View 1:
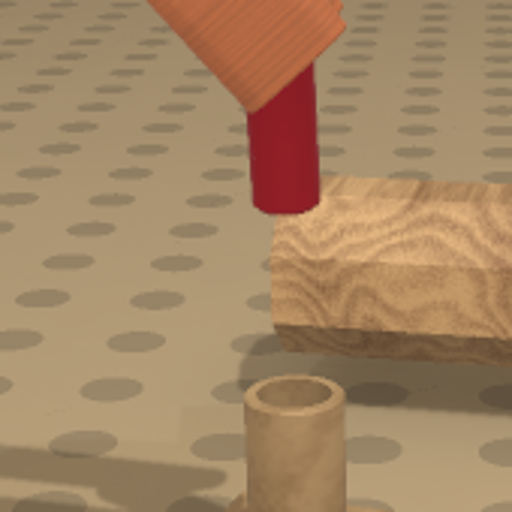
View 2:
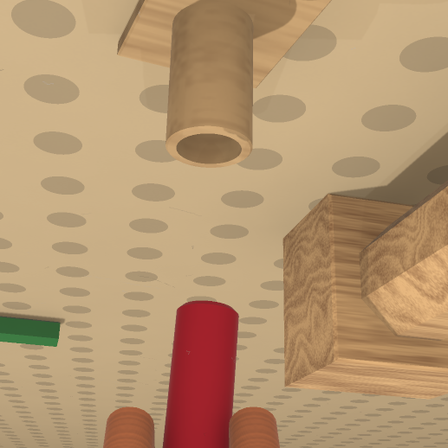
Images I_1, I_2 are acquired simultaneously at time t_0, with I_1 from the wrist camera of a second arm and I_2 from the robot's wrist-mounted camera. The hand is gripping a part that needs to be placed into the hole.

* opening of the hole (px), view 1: (294, 393)
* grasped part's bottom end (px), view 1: (286, 206)
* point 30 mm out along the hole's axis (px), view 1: (289, 220)
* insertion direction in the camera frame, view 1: [0.01, 0.92, 0.40]
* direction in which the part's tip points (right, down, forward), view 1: [0.04, 0.89, 0.45]
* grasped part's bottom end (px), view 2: (208, 309)
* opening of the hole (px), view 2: (208, 149)
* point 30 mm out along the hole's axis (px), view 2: (204, 297)
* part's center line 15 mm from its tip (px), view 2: (200, 393)
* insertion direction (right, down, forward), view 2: [0.04, -0.91, 0.41]
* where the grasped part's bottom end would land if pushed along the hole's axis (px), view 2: (212, 148)
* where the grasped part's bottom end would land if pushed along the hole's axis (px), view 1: (291, 391)
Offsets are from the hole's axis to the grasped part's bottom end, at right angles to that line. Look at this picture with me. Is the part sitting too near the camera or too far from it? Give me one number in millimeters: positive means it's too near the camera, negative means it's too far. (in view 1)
-1 mm
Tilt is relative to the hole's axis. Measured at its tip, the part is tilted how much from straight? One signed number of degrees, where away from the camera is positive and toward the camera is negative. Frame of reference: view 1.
+3°
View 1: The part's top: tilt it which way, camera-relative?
Away from the camera.
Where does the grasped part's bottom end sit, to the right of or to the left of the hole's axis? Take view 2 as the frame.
right
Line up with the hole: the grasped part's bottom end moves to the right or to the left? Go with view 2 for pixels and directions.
left
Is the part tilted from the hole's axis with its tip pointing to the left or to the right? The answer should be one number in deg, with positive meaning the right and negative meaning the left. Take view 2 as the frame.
3
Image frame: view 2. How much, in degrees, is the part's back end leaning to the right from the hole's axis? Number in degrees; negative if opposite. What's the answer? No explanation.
-3
